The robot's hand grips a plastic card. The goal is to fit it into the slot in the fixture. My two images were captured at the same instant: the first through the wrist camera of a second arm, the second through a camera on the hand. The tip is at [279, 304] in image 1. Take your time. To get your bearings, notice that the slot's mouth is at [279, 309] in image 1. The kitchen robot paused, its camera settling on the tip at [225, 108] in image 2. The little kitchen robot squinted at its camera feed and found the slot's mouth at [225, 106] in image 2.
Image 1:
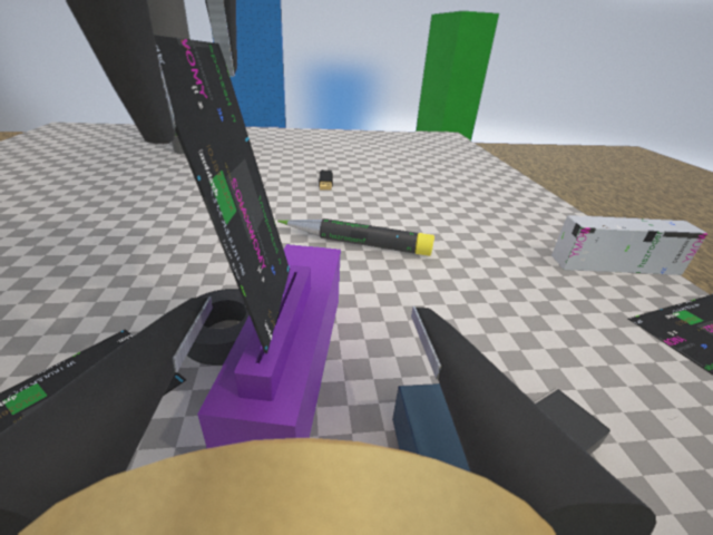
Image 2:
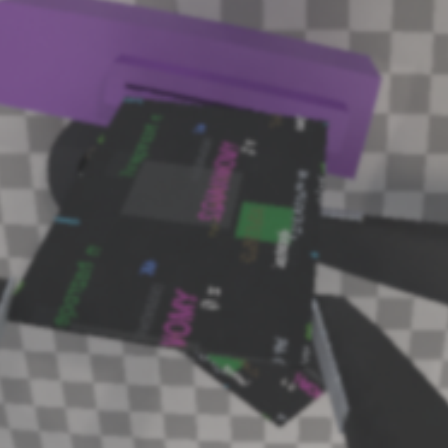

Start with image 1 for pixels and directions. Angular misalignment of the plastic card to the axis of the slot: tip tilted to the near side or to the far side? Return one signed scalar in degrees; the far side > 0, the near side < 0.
-6

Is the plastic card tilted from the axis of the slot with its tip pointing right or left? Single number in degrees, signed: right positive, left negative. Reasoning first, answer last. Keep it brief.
Tip at [279, 304]
50 mm back along its center line: [234, 174]
If it were straight, that would be at [270, 173]
The difference has a component of 37.3 px left
At about 3.36 px/mm, that's 37.3 / 3.36 = 11.1 mm
Its tail end leans asin(11.1 / 50) = 13° that way, so its tip points right
Answer: 13

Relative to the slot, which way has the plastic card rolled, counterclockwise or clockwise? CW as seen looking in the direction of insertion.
counterclockwise
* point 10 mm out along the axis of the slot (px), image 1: [278, 288]
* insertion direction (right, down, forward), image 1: [-0.05, 0.84, 0.54]
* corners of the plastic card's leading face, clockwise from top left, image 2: [130, 96], [323, 119], [323, 122], [130, 99]
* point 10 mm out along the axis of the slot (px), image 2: [222, 116]
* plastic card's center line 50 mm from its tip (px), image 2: [188, 220]
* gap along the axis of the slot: 2.5 mm
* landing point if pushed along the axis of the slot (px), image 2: [226, 106]
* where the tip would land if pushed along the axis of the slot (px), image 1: [280, 310]

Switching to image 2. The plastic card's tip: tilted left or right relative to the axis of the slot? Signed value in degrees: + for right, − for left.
4

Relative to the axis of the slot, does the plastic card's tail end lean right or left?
left
